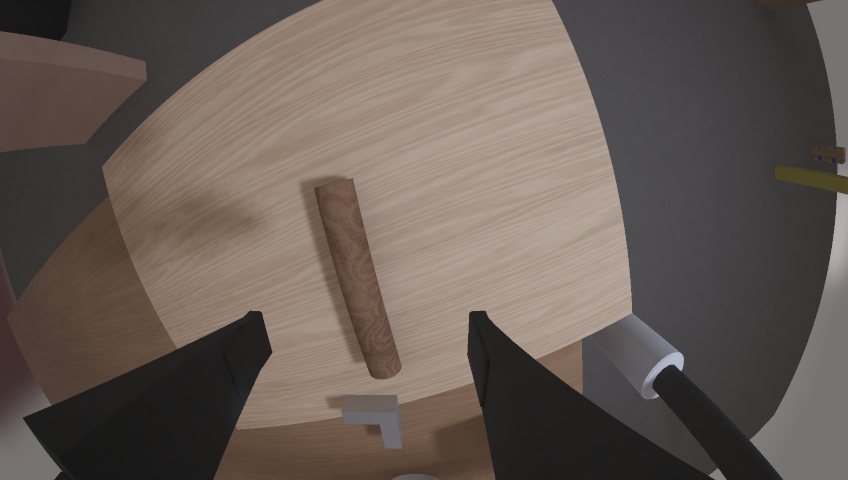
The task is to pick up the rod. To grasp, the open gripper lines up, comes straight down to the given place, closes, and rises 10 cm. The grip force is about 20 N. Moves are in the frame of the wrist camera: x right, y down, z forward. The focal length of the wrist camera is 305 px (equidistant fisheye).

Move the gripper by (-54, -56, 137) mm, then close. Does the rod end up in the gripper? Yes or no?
No
